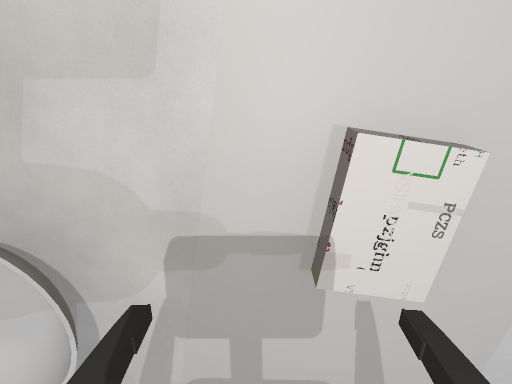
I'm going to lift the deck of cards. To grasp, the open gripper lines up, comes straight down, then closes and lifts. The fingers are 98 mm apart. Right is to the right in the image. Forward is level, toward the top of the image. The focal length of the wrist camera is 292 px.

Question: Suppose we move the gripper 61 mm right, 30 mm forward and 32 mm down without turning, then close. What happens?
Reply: The fingers miss it, and close on air.
